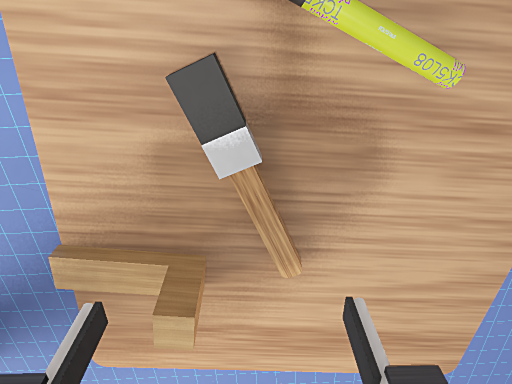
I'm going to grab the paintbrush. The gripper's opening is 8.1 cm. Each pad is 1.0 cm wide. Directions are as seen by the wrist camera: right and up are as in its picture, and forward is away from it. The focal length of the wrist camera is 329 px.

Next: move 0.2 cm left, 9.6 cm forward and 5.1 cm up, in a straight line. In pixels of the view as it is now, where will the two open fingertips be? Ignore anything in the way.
[172, 175] and [300, 173]

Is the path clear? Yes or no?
Yes
